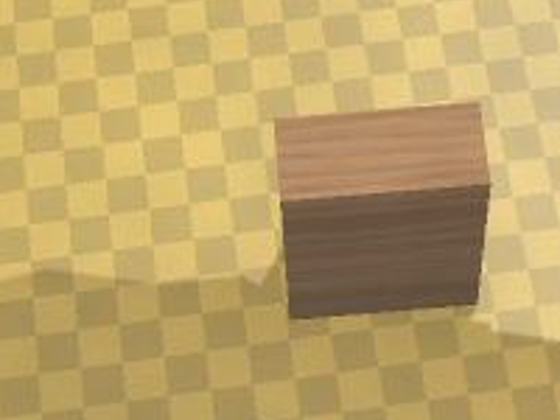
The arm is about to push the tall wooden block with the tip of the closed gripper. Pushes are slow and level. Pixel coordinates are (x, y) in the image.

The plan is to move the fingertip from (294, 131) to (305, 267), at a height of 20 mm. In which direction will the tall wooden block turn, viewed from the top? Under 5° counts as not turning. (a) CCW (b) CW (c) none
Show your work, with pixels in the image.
In the image, it goes mostly down.
The center of mass is at (380, 215). Projected to the push's height, it's at (380, 238).
The push's line passes left of the center of mass.
Pushing down, left of the center of mass, turns it counterclockwise.
Answer: a
